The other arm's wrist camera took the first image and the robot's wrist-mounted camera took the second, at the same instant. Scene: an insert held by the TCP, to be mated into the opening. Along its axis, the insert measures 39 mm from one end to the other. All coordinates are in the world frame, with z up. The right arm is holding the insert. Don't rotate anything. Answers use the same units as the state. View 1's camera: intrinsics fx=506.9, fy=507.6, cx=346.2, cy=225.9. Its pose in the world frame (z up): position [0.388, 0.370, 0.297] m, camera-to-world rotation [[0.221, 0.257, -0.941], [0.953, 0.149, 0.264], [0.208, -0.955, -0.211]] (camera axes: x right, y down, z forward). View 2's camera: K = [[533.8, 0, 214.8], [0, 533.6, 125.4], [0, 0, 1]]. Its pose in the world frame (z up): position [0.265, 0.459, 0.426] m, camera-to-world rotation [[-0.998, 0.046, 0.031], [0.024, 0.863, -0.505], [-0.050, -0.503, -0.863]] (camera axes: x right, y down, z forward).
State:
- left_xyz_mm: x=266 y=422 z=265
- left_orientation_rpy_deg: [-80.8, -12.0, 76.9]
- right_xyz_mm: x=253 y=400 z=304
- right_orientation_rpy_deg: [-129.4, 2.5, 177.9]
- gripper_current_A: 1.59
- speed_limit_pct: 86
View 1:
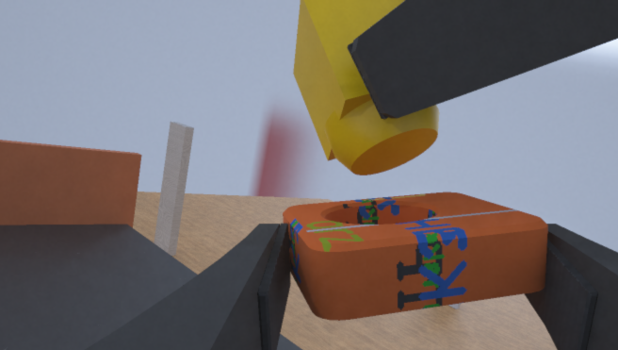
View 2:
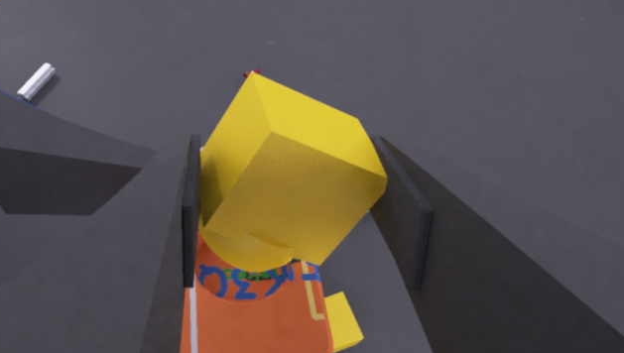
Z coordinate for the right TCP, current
304 mm
